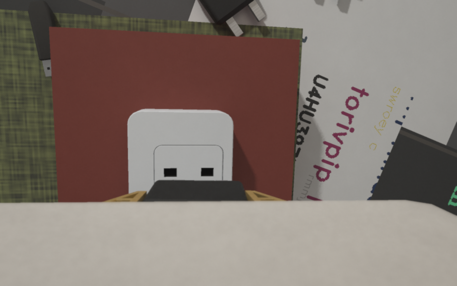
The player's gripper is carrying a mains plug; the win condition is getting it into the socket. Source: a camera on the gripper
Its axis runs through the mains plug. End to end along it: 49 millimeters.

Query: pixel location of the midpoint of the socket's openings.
(189, 172)

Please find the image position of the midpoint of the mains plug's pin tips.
(200, 183)

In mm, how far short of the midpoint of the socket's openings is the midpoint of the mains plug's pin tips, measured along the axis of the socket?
Hard to tell when looking along the axis: roughly 10 to 31 mm. A side view would help.

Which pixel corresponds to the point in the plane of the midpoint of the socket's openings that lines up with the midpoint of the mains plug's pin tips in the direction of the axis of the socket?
(197, 170)

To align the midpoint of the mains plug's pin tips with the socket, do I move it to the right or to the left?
left

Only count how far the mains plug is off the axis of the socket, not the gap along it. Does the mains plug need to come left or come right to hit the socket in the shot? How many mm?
Left, 4.9 mm

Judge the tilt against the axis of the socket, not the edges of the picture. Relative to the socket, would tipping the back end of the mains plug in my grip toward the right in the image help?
Yes

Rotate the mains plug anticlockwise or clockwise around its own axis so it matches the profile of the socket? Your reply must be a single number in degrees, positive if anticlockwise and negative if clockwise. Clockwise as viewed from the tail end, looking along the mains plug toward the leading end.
0

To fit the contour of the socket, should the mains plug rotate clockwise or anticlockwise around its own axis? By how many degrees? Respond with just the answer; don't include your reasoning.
0°

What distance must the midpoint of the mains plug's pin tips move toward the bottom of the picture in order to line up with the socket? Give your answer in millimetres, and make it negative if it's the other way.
0.7
